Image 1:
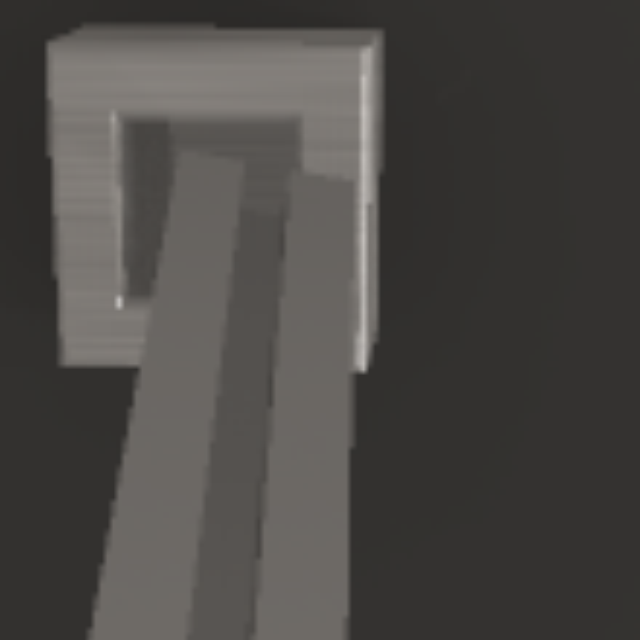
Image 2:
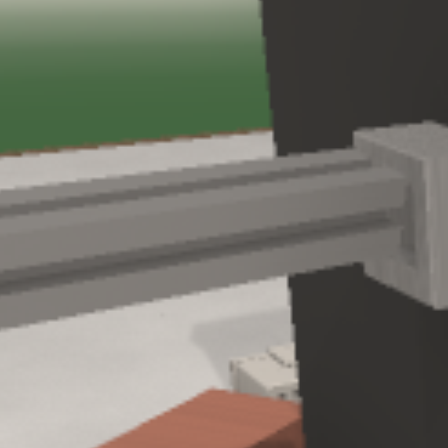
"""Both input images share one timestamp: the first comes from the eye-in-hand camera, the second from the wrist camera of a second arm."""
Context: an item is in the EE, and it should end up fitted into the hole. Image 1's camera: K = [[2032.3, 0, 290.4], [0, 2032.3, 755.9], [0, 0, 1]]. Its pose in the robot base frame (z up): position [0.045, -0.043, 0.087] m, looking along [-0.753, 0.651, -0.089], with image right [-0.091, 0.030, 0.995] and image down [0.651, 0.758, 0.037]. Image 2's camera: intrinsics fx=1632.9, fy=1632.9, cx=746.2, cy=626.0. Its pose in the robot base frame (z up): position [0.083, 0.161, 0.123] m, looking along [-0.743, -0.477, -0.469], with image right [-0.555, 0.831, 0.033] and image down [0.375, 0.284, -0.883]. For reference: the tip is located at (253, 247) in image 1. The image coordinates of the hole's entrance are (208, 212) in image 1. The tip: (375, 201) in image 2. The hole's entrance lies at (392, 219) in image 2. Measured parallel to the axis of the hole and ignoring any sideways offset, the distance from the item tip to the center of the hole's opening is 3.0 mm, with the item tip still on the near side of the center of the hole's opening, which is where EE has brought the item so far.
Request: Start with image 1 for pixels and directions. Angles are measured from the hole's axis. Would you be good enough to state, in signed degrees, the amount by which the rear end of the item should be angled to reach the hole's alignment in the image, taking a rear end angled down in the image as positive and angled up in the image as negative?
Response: -15°
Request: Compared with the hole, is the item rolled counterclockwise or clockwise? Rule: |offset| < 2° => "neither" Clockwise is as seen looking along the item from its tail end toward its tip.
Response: clockwise
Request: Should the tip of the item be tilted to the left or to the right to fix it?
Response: The tip should be tilted to the right.
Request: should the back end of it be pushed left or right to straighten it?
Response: left
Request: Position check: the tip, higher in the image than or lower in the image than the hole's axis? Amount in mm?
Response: 1 mm lower
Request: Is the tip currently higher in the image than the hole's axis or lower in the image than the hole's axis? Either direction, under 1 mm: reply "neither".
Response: lower
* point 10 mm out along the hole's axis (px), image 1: (184, 243)
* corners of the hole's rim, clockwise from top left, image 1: (117, 119), (297, 120), (297, 304), (123, 301)
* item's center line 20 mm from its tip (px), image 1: (235, 421)
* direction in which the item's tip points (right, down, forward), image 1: [0.03, -0.63, 0.77]
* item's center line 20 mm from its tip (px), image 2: (245, 221)
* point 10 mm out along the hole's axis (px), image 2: (320, 230)
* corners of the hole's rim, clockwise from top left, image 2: (369, 169), (410, 186), (416, 270), (375, 251)
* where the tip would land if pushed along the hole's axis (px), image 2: (396, 198)
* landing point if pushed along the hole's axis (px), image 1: (259, 237)
